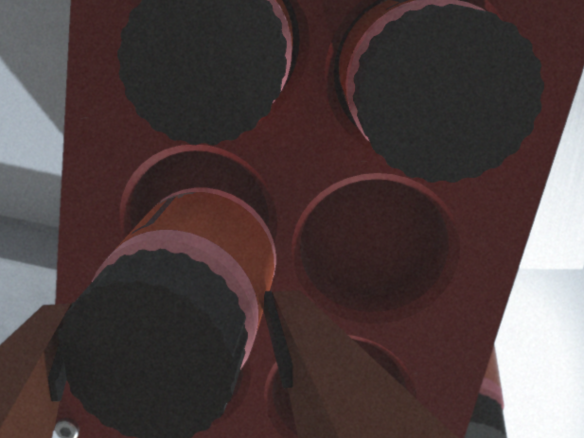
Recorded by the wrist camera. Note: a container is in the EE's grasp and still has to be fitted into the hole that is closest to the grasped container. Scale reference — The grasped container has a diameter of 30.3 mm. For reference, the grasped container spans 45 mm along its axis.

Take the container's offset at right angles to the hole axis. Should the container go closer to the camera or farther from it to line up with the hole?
Closer
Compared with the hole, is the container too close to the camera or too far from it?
Too far
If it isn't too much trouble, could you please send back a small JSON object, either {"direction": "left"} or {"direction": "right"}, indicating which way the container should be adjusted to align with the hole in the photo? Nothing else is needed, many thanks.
{"direction": "left"}
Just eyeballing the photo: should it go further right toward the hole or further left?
It should go further left.
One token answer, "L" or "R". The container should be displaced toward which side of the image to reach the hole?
L
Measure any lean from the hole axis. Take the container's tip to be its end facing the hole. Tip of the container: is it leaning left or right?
Right.
